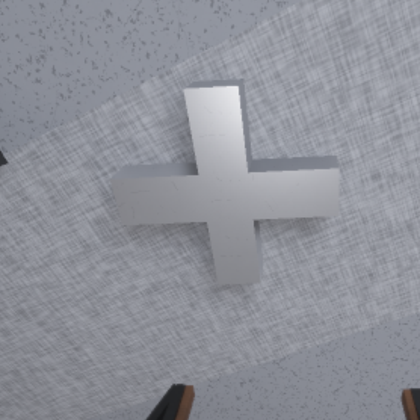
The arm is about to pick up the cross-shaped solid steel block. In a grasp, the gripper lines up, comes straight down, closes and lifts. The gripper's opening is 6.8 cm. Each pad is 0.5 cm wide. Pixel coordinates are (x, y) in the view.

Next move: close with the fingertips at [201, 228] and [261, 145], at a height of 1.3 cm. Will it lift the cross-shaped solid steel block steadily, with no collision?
Yes
